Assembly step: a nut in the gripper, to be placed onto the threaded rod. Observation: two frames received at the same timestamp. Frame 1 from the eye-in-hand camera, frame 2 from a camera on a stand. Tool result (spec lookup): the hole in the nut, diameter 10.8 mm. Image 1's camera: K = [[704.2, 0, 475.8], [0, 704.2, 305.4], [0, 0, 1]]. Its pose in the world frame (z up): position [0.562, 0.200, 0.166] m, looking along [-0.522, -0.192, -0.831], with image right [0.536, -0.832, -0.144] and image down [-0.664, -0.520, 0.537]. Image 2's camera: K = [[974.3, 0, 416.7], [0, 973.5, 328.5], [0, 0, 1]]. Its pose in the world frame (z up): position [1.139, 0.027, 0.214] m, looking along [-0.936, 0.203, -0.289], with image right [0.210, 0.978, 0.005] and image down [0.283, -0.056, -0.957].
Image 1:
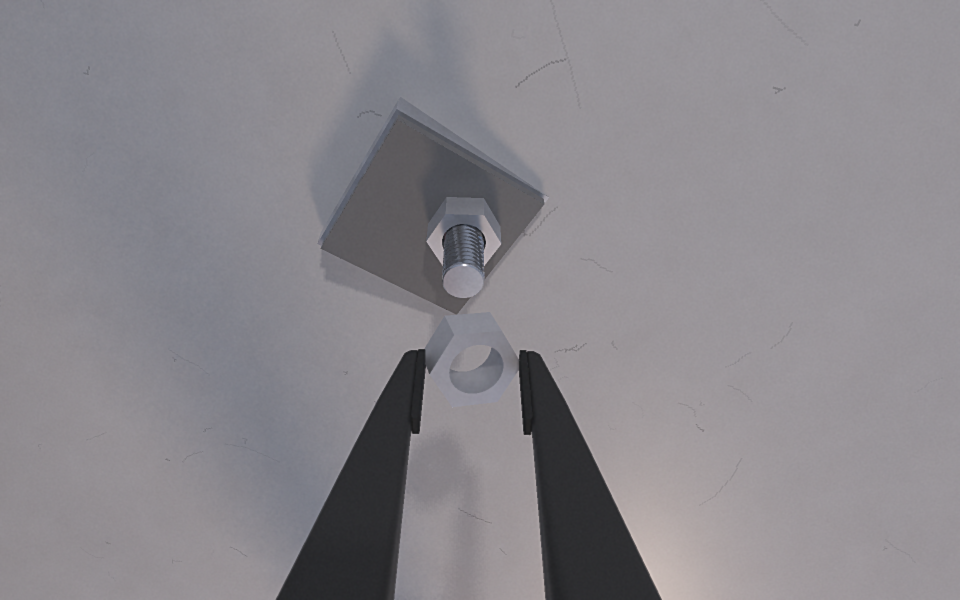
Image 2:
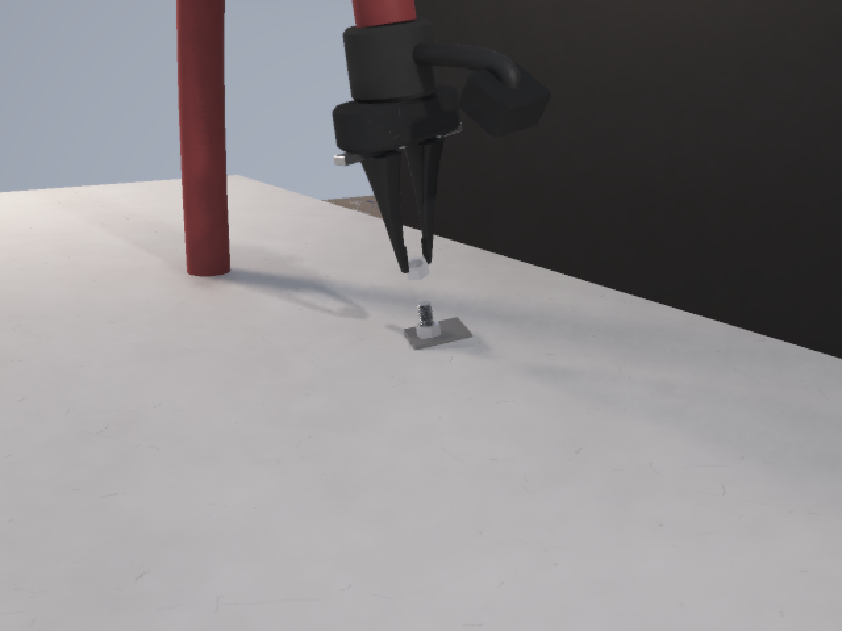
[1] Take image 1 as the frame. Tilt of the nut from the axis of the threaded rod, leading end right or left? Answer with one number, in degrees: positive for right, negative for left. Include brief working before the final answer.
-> Leading end at (465, 348)
10 mm back along its center line: (478, 373)
If it were straight, that would be at (465, 383)
The difference has a component of 13.0 px right
At about 5.23 px/mm, that's 13.0 / 5.23 = 2.5 mm
Its rear end leans asin(2.5 / 10) = 14° that way, so its leading end points left
Answer: -14

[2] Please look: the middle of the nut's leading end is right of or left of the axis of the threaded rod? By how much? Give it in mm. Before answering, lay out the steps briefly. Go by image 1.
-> Leading end at (465, 348), threaded rod at (463, 282)
Gap along the axis ≈ 22.5 mm
Pushed straight on, it lands at (466, 282)
Its miss has a component of 3.6 px right
Scale that way ≈ 4.38 px/mm
Offset = 3.6 / 4.38 = 0.8 mm
Answer: Right, 0.8 mm

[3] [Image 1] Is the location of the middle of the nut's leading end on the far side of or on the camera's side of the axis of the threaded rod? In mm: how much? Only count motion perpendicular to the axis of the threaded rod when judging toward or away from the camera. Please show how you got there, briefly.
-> Image 1: leading end at (465, 348), threaded rod at (463, 282)
Image 2: leading end at (417, 273), threaded rod at (423, 303)
Let g be the gap along the axis, d the offset away from image 1's camera, and s the offset to the right in image 1
s ≈ 0.8 mm
In image 1 it looks 13.5 mm out along the axis: 0.59 g + 0.81 d = 13.5
In image 2 it looks 21.4 mm out along the axis: 0.96 g + 0.22 d - 0.19 s = 21.4
Solving: g = 22.4 mm, d = 0.4 mm
Answer: Far side, 0.4 mm

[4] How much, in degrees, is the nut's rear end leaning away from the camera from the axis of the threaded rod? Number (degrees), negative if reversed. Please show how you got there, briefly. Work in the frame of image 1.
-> Leading end at (465, 348)
10 mm back along its center line: (478, 373)
If it were straight, that would be at (465, 383)
The difference has a component of 7.9 px towards the camera
At about 3.77 px/mm, that's 7.9 / 3.77 = 2.1 mm
Its rear end leans asin(2.1 / 10) = 12° that way, so its leading end points away from the camera
Answer: -12
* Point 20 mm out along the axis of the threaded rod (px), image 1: (462, 339)
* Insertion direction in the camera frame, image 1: [0.00, -0.62, 0.79]
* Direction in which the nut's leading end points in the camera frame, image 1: [-0.26, -0.43, 0.87]
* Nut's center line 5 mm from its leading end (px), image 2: (416, 267)
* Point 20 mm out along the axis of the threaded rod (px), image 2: (419, 276)
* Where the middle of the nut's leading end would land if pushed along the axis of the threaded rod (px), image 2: (422, 303)
